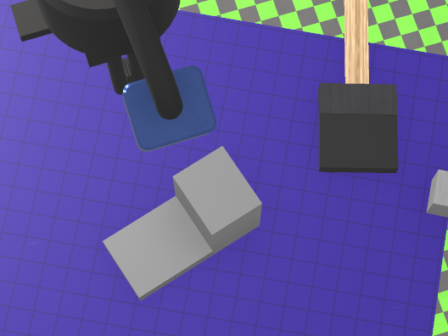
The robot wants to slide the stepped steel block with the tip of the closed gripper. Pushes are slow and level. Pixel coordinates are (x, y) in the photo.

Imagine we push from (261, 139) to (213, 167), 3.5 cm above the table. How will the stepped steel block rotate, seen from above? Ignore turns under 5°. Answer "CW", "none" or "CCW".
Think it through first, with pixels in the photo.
In the photo, it goes mostly left.
The center of mass is at (203, 213). Projected to the push's height, it's at (202, 209).
The push's line passes above the center of mass.
Pushing left, above the center of mass, turns it counterclockwise.
Answer: CCW
